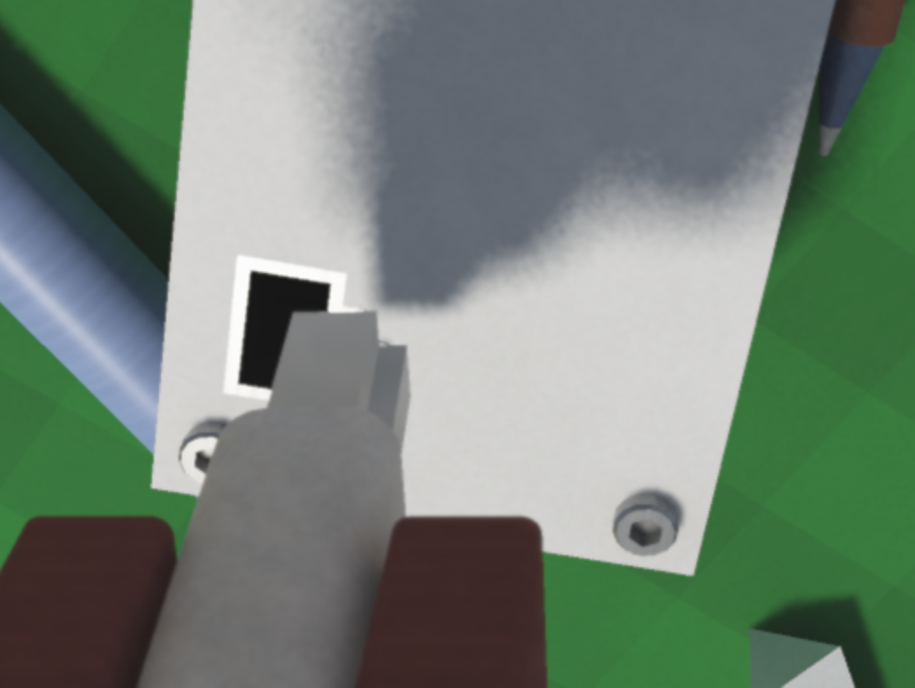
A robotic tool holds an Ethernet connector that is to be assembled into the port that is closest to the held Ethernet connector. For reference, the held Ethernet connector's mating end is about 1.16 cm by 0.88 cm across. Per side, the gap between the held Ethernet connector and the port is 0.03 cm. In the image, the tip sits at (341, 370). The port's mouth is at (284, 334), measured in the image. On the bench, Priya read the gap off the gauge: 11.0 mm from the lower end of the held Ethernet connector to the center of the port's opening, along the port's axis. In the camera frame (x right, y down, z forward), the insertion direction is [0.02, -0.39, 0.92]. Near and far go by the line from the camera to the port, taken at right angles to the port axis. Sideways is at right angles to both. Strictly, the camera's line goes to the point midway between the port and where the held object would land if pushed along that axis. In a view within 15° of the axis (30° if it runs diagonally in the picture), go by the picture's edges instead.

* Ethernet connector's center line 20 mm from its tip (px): (303, 538)
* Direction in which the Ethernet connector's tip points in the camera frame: [-0.05, -0.39, 0.92]
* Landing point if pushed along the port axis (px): (365, 297)
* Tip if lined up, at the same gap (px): (253, 409)

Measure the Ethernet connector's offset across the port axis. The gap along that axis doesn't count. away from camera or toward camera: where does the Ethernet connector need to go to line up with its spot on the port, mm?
away from camera, 6.3 mm

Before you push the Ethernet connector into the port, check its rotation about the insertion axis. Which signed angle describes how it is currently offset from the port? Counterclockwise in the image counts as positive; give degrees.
+11°

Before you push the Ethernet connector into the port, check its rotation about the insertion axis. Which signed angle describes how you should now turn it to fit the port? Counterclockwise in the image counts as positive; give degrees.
-11°
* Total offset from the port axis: 8.4 mm
